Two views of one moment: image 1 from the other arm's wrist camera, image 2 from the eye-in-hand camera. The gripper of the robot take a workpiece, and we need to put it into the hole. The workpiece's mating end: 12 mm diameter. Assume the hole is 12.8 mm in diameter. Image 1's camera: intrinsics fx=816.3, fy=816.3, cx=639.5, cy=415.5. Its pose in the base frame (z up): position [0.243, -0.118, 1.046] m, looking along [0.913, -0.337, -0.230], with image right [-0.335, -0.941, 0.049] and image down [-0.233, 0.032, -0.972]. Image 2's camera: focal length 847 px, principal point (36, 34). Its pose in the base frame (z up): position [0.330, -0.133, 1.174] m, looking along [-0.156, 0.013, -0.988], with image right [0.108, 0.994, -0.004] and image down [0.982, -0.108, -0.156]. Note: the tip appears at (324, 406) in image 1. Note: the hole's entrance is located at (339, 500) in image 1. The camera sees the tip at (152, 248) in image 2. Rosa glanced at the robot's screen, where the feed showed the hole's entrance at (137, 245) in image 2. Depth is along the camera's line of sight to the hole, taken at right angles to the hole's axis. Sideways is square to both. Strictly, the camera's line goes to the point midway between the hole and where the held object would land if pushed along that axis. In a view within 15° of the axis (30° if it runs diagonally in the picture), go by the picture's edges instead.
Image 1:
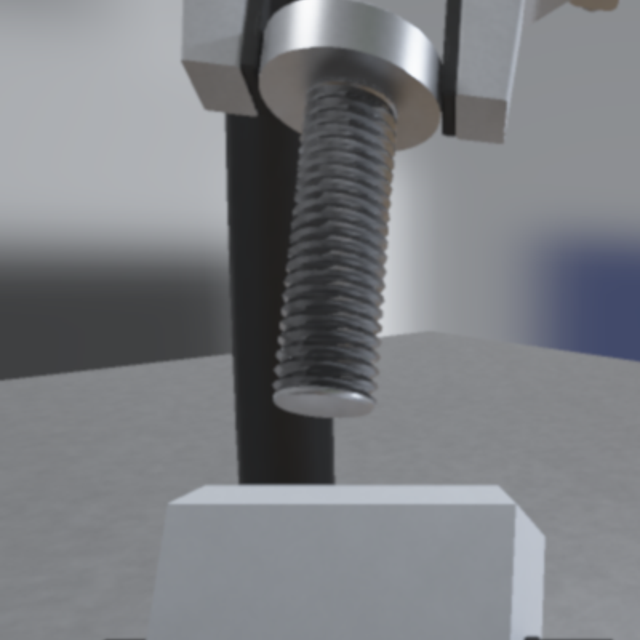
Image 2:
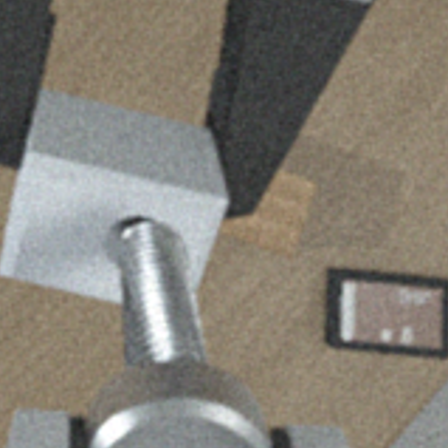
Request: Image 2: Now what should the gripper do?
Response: Shift the workpiece 2.6 mm left and 6.0 mm away from the camera. Then slide it straight in.
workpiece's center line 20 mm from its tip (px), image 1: (338, 254)
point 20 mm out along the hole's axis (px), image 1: (354, 350)
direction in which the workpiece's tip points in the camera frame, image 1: [0.01, 0.97, -0.25]
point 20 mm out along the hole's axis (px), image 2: (142, 314)
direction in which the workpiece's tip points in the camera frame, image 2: [0.06, -0.32, 0.95]
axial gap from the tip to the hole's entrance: 10.3 mm
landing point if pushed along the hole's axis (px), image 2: (149, 216)
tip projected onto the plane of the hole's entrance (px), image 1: (315, 491)

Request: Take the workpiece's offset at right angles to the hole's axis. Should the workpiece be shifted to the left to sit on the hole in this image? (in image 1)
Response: No

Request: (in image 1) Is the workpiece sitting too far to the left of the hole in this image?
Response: Yes

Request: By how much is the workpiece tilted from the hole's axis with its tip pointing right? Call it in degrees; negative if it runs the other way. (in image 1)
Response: 1

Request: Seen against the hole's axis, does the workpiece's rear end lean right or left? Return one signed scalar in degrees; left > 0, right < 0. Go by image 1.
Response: 1
